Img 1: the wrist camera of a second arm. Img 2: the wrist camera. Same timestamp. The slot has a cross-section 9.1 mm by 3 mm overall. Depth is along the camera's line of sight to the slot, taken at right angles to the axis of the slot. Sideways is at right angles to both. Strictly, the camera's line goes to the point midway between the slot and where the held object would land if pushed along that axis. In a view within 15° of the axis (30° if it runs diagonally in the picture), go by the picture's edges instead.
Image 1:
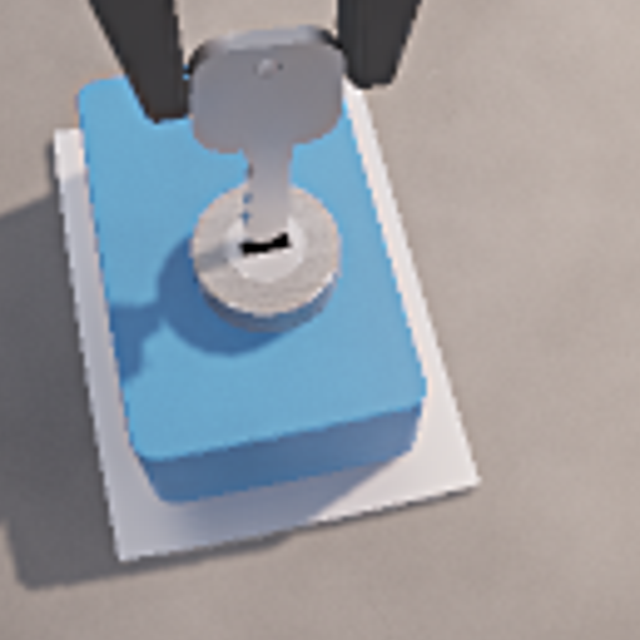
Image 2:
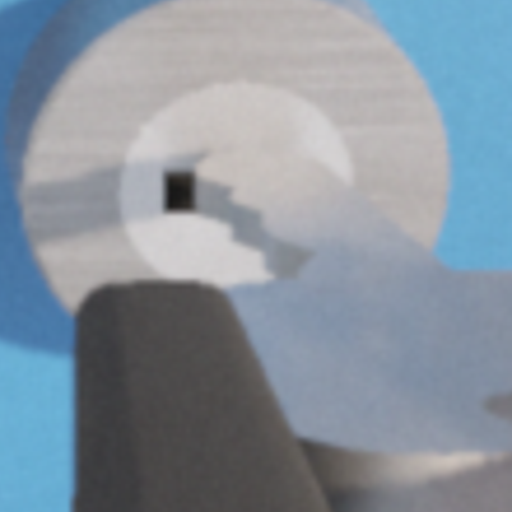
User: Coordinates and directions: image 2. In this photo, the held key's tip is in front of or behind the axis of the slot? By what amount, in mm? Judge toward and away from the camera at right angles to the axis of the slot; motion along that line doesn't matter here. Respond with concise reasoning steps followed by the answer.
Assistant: Image 2: tip at (237, 169), slot at (235, 189)
Image 1: tip at (263, 236), slot at (265, 245)
Let g be the gap along the axis, d the offset away from image 2's camera, and s the offset to the right in image 2
s ≈ 0.6 mm
In image 2 it looks -1.1 mm out along the axis: 0.44 g + 0.9 d = -1.1
In image 1 it looks 1.6 mm out along the axis: 0.44 g - 0.77 d + 0.46 s = 1.6
Solving: g = 0.5 mm, d = -1.5 mm
So: 1.5 mm in front

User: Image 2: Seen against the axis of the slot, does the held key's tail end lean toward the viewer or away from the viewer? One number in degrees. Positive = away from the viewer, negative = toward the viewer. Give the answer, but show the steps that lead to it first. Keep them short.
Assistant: Tip at (237, 169)
30 mm back along its center line: (400, 323)
If it were straight, that would be at (351, 403)
The difference has a component of 49.9 px toward the viewer
At about 17.64 px/mm, that's 49.9 / 17.64 = 2.8 mm
Its tail end leans asin(2.8 / 30) = 5° that way, so its tip points away from the viewer
So: -5

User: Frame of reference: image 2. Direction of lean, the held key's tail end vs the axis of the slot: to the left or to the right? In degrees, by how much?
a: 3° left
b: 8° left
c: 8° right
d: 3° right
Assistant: c
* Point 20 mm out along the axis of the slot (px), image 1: (260, 192)
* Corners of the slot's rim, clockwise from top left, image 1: (238, 242), (288, 233), (291, 247), (242, 257)
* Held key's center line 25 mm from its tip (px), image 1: (264, 149)
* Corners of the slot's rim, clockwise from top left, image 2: (162, 170), (308, 165), (307, 209), (162, 214)
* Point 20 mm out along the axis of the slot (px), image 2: (305, 336)
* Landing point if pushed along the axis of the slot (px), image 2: (235, 166)
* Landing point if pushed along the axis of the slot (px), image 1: (263, 237)
